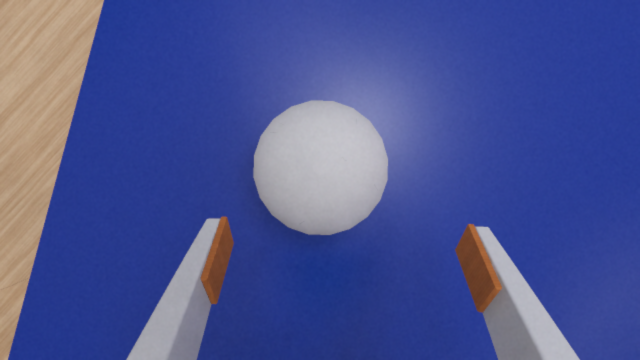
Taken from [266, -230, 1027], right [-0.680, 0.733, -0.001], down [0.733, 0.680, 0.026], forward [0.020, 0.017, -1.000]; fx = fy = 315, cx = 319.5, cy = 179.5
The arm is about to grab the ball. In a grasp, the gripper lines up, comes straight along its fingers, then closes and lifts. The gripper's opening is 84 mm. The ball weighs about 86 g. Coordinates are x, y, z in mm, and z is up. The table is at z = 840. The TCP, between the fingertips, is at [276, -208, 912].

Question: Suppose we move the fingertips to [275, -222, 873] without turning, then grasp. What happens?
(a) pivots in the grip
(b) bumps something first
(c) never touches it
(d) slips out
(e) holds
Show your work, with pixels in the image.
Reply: Open fingertips: [232, 194] and [404, 200]
Their height above the table: 33 mm
Way in: clear.
The fingers overlap it by 22 mm from their tips.
Width at the pads: 59 mm
Once gripped, the pads press on it about 20° from head-on.
Weight: about 86 g
Center of mass: [320, 168]
The pads can hold that.
Answer: e
